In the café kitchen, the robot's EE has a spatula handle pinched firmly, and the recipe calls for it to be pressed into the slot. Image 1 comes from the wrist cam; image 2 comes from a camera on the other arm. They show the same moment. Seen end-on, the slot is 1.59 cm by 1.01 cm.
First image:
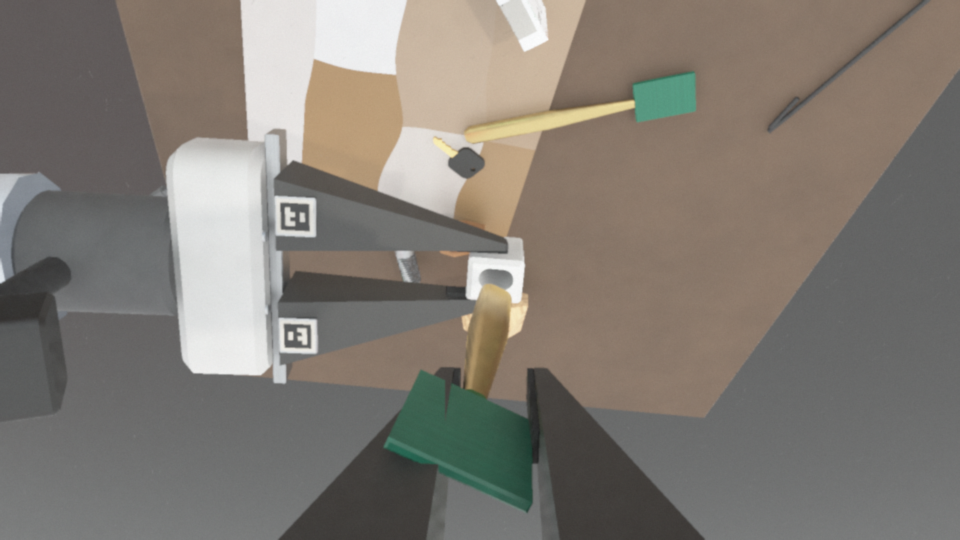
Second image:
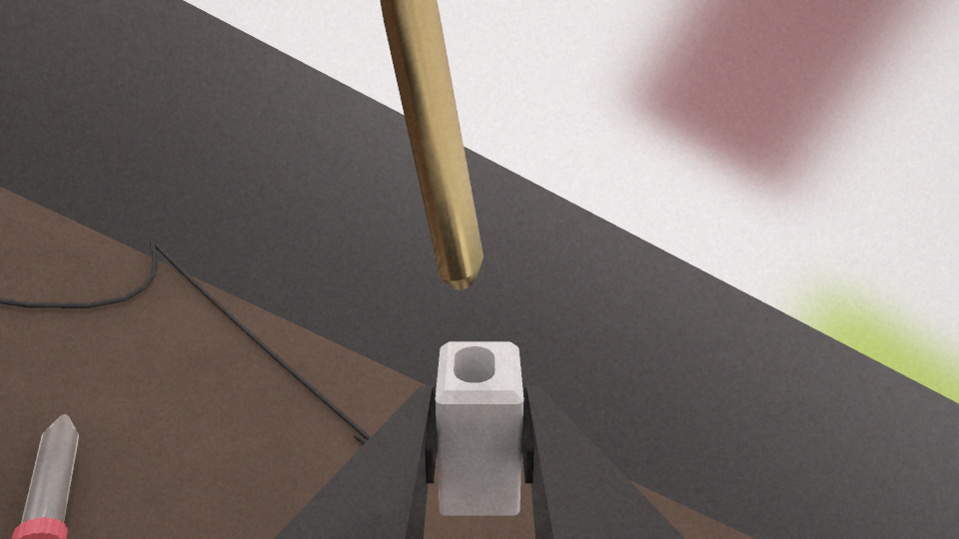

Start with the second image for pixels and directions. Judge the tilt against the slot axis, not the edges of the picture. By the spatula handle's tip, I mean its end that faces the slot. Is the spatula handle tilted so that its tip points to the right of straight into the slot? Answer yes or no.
yes
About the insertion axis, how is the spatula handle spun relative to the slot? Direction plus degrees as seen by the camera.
CW 20°
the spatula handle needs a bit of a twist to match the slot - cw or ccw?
ccw
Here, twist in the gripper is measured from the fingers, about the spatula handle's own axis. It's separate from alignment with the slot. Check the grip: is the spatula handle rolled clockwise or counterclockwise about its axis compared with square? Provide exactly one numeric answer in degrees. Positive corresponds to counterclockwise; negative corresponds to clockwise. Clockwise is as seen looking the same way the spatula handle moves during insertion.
-25
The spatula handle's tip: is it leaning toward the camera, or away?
away
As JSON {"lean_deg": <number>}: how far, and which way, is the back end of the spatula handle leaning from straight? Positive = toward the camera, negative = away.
{"lean_deg": 3}
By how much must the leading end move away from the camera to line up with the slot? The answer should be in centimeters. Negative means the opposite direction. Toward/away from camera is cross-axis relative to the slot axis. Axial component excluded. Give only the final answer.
-0.02
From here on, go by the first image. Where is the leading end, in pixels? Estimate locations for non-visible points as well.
x=496, y=294
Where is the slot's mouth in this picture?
x=496, y=279
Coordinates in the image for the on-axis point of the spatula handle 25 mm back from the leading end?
x=493, y=308
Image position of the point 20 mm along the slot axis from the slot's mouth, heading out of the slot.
x=495, y=296
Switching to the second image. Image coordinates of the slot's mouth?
x=474, y=363
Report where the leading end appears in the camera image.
x=464, y=280
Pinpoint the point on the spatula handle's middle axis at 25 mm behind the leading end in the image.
x=444, y=179
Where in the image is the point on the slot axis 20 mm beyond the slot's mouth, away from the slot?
x=474, y=292
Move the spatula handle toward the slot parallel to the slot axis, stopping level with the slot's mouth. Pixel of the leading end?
x=465, y=363
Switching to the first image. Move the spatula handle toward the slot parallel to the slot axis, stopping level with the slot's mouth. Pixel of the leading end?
x=496, y=275
